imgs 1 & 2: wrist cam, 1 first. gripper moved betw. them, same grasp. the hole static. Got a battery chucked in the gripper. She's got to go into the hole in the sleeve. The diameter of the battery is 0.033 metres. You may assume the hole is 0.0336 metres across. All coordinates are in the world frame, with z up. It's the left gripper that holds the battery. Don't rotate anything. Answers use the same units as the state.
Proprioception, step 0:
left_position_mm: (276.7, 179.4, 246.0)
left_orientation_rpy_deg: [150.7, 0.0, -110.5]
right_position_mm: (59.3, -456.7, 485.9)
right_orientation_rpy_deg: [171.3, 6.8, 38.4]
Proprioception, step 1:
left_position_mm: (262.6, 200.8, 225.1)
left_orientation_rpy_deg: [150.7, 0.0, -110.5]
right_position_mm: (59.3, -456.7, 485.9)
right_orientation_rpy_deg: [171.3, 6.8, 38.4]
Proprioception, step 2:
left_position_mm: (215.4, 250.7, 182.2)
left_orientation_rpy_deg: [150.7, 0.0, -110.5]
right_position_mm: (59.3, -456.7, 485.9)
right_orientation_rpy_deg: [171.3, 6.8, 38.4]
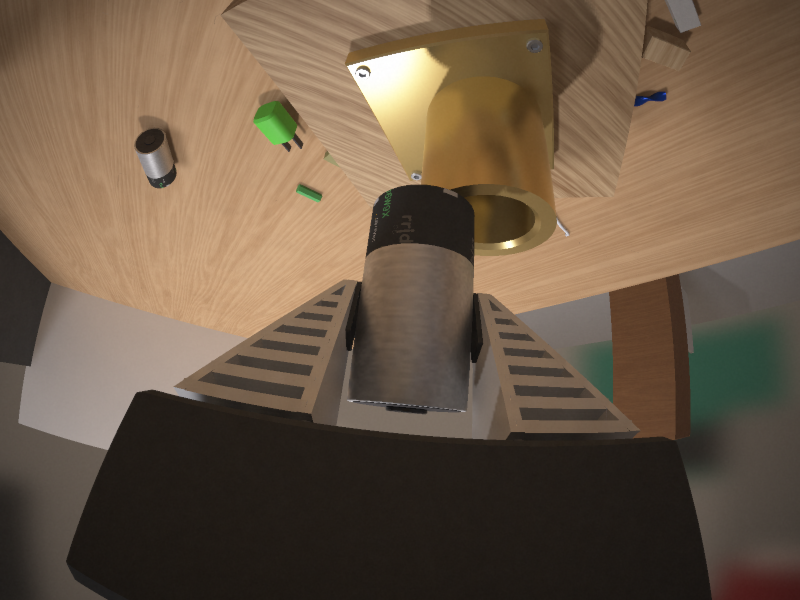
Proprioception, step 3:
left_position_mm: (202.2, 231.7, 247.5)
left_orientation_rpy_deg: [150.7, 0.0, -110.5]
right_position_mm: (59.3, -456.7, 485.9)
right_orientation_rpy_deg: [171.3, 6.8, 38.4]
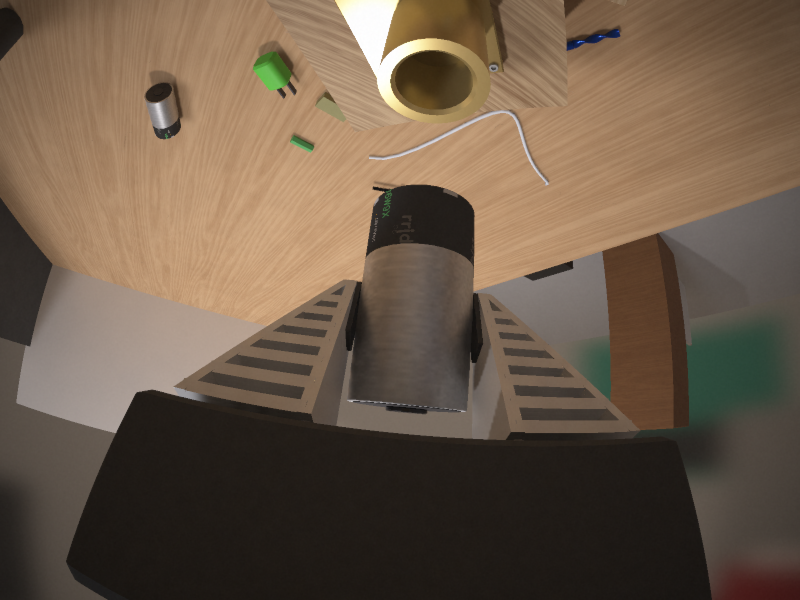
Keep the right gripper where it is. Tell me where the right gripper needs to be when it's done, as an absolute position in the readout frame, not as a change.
(59.3, -456.7, 485.9)
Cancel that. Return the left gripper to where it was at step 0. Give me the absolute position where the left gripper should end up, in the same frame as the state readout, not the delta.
(276.7, 179.4, 246.0)
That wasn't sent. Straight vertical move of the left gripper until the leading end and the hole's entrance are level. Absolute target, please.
(202.2, 231.7, 180.5)
